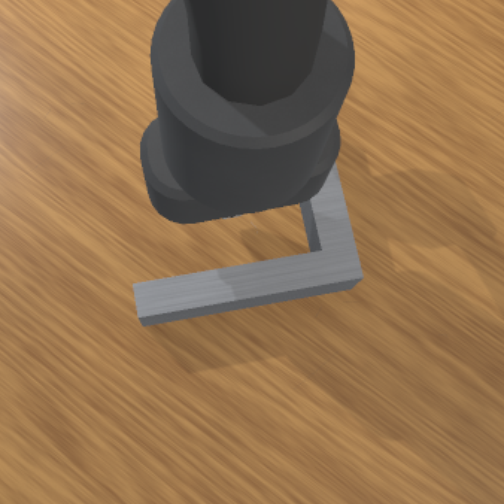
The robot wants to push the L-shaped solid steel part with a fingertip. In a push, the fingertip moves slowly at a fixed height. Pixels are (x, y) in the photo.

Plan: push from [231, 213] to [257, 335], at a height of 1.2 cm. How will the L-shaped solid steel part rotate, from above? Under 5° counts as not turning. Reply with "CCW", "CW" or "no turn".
CCW
